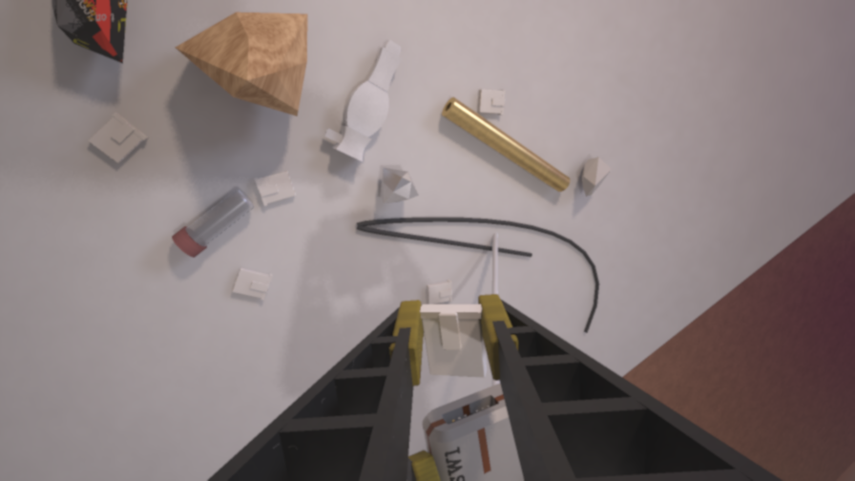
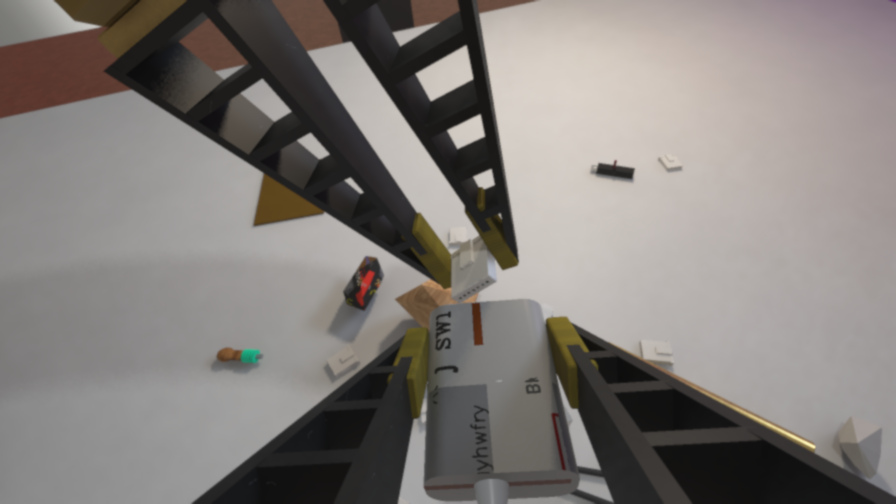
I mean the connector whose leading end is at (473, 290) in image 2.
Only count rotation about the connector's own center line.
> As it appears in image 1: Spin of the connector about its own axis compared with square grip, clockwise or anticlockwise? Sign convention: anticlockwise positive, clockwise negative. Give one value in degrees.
-15
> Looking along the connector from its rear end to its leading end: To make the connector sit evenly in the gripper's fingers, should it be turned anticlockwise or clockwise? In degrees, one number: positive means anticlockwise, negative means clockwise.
15
